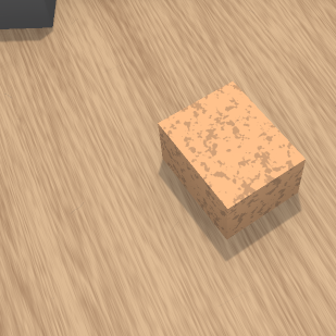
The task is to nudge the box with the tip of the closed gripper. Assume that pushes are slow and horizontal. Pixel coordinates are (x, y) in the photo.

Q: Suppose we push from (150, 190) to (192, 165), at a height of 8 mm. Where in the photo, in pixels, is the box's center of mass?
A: (229, 158)

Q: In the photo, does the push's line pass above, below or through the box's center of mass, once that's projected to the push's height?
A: Above it

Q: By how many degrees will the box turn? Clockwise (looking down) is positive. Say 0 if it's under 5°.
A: 16
